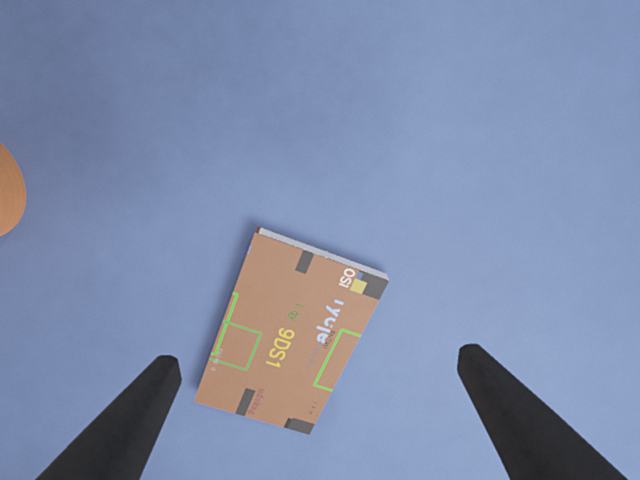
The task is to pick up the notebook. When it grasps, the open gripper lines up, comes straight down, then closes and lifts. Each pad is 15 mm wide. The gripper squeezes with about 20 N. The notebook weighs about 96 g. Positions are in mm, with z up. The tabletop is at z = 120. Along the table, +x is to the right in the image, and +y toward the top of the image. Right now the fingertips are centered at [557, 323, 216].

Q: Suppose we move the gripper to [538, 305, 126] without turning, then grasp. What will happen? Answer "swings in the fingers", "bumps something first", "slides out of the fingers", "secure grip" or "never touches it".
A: bumps something first

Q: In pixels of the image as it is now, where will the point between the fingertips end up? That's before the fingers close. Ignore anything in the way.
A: [286, 289]

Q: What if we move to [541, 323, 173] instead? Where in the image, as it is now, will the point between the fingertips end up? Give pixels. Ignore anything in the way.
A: [284, 304]

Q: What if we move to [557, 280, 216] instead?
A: [319, 449]

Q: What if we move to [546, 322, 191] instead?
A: [293, 327]

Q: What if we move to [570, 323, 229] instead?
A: [359, 388]

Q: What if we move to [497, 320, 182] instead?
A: [187, 320]

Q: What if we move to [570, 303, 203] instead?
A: [349, 382]

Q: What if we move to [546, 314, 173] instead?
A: [296, 320]
